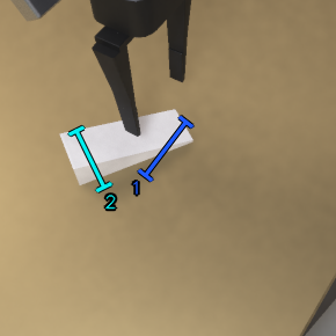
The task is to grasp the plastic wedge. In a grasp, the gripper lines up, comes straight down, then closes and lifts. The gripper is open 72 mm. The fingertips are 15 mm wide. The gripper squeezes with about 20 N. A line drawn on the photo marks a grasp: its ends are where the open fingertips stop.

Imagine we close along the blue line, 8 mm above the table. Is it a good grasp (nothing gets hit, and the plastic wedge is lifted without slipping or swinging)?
No.
